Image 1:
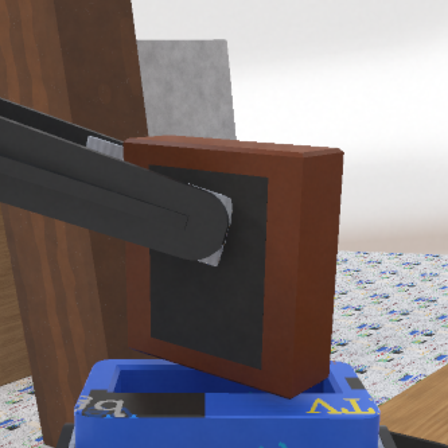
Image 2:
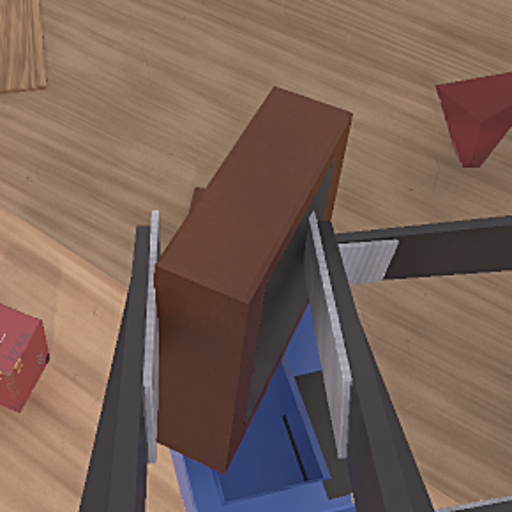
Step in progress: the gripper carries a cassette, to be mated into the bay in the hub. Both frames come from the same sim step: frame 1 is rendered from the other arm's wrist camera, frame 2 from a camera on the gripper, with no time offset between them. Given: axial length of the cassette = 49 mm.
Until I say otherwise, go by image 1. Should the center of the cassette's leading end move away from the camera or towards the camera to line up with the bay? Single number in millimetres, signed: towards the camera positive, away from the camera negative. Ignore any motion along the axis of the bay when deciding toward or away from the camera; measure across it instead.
-0.2

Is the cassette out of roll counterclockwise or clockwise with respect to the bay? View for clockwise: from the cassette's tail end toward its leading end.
Clockwise

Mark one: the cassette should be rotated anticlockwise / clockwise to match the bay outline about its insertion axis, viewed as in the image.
anticlockwise

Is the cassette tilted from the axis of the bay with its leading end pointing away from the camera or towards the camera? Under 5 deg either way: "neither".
neither

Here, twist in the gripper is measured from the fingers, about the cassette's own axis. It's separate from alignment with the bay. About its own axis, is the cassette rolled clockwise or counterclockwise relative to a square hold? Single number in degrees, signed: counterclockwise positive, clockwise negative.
-27

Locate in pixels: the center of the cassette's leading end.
(223, 364)

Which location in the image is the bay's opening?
(223, 378)

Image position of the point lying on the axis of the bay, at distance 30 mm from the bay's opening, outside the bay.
(225, 248)

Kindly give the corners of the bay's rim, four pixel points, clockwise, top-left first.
(120, 365), (324, 366), (338, 392), (112, 390)

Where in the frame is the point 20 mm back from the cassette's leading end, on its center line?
(225, 279)

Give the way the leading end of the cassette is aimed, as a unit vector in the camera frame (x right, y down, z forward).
[-0.01, 0.95, 0.32]

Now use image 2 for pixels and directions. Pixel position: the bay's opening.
(237, 368)

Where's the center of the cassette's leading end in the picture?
(238, 358)

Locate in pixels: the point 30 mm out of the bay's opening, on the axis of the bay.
(239, 271)

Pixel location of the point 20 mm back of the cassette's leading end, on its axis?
(247, 293)

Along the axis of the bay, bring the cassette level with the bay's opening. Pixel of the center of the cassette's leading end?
(238, 368)

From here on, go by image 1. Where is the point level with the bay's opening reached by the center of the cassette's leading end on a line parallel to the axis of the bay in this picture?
(223, 378)

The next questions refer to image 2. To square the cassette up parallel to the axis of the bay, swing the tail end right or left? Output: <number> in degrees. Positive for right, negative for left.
-4

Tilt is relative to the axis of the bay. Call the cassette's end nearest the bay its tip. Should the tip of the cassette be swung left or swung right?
It should be swung right.

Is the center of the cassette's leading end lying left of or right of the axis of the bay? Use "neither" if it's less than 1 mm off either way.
neither

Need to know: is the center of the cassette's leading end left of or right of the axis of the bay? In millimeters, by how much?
0.3 mm right
